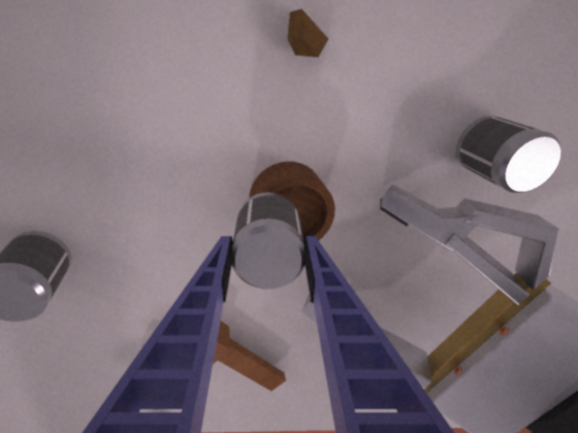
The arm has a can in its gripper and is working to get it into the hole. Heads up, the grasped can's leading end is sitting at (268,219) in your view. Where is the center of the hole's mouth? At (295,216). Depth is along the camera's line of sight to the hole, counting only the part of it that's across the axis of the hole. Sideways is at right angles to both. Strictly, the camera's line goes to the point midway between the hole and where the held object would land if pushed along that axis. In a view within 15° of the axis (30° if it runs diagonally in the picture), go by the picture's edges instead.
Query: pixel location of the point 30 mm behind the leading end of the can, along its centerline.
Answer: (268,250)

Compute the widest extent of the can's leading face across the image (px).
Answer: 53 px

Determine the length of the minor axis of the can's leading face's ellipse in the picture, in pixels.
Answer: 48 px

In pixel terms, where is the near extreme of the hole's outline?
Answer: (284,188)

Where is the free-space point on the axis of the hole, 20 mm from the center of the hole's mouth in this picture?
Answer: (304,236)

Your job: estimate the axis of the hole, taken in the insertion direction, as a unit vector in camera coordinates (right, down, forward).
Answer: [-0.15, -0.50, 0.85]

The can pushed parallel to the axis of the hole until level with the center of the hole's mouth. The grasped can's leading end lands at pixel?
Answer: (267,217)

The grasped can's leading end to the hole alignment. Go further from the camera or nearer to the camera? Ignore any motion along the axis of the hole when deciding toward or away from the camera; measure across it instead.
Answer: further

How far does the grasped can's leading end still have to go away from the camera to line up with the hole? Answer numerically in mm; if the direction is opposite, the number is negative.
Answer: +5.2

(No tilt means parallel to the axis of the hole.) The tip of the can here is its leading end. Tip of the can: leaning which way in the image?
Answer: Right

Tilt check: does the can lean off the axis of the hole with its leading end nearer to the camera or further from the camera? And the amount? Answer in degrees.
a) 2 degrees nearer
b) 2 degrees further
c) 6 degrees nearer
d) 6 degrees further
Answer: d

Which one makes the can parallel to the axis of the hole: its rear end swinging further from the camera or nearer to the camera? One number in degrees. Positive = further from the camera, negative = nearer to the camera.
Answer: +6
